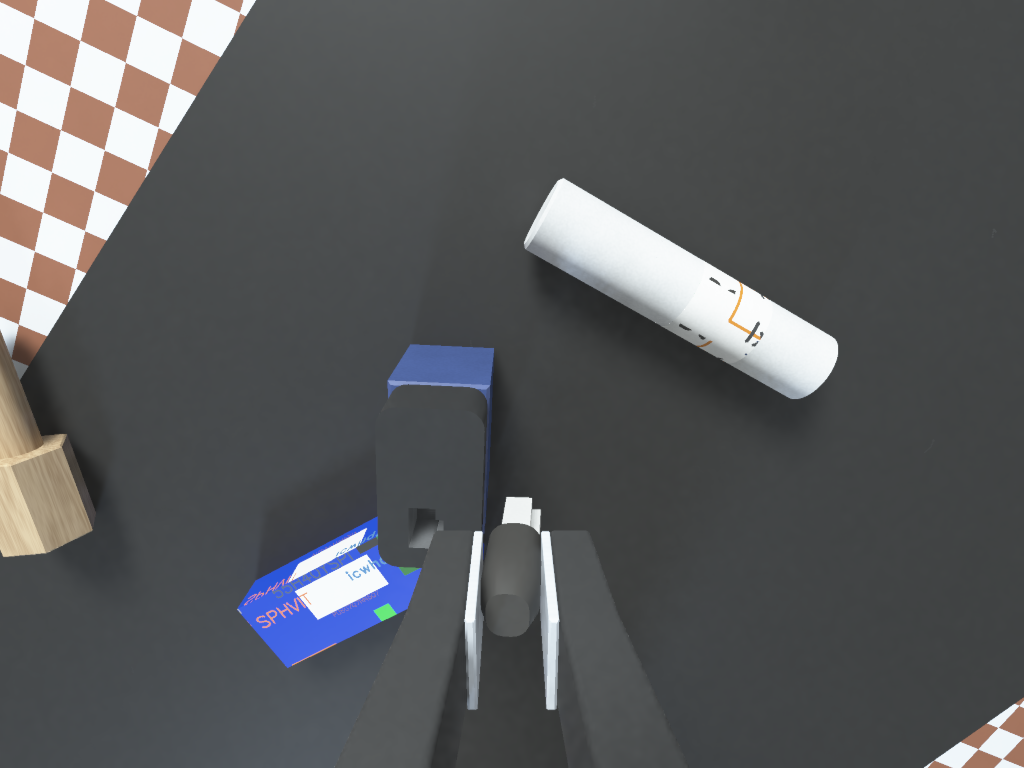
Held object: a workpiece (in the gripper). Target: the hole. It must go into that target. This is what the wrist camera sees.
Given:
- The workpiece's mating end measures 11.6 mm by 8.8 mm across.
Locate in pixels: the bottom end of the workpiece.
(519,517)
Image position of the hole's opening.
(421,528)
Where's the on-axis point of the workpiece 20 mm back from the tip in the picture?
(514,561)
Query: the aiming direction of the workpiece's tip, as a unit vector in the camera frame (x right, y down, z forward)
[0.07, -0.29, 0.95]
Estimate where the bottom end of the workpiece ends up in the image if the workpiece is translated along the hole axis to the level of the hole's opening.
(519,512)
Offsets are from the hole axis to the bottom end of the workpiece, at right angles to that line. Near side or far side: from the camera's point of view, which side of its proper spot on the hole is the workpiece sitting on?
Near side
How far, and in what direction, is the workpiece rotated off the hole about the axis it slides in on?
3 degrees counterclockwise
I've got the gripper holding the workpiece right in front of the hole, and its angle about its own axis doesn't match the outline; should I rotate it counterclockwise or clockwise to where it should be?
Rotate it 3° clockwise.
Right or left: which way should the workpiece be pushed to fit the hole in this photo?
It should be pushed to the left.
